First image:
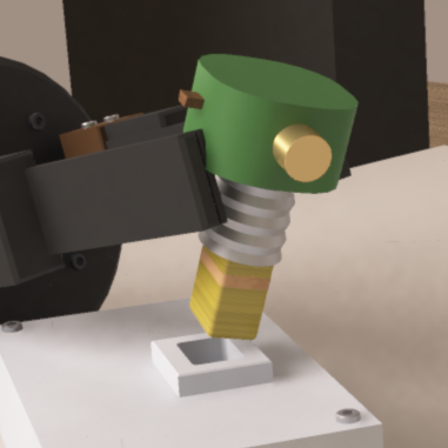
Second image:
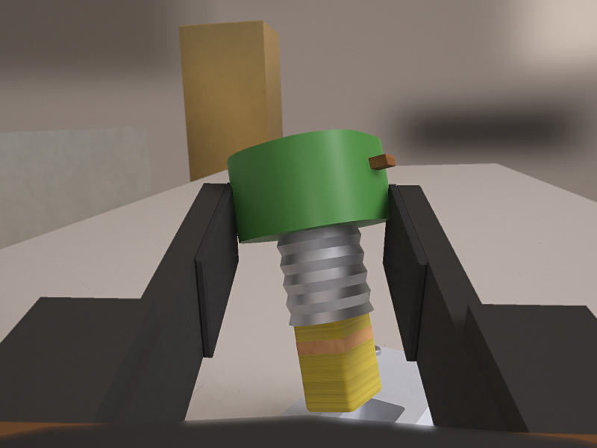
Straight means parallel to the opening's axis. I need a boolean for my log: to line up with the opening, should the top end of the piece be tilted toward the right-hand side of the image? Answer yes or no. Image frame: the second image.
yes
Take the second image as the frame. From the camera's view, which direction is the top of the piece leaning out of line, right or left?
Left
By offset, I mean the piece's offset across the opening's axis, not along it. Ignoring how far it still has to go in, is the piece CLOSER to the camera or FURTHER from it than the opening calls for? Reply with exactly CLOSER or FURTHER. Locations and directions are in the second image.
CLOSER
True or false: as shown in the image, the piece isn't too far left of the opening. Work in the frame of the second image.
False
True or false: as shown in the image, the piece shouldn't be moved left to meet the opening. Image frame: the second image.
True
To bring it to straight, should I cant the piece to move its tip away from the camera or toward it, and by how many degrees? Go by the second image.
Tip away from the camera, 15°
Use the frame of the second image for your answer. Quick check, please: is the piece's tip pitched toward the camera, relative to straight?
Yes
